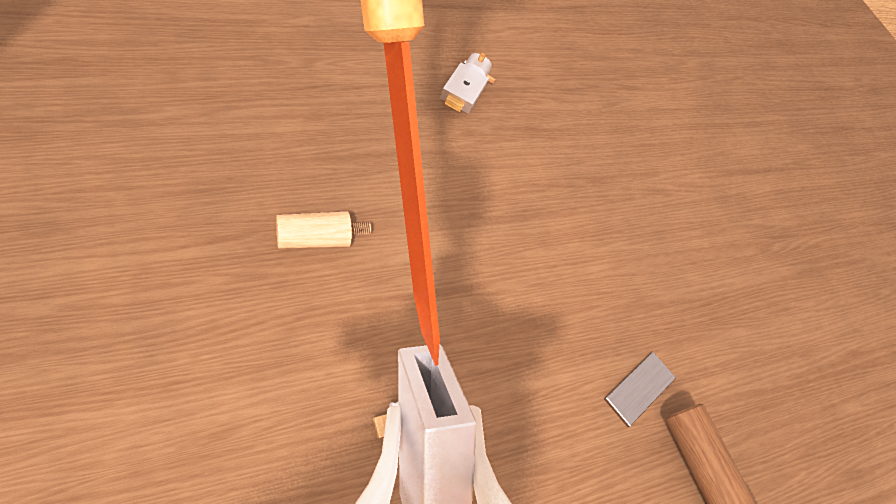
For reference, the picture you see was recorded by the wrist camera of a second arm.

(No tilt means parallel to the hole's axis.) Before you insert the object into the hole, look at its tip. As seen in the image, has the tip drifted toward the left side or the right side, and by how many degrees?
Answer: The right side, 6 degrees

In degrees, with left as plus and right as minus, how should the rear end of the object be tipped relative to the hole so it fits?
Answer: -6°

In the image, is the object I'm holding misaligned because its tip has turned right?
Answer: Yes

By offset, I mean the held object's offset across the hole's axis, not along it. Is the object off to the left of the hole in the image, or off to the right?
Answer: It's off to the left.

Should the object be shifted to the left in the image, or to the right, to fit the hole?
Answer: It should be shifted to the right.

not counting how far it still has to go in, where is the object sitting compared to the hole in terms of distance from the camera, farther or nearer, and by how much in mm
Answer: nearer, 2.1 mm

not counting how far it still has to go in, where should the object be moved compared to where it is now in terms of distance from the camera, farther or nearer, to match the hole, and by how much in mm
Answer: farther, 2.1 mm
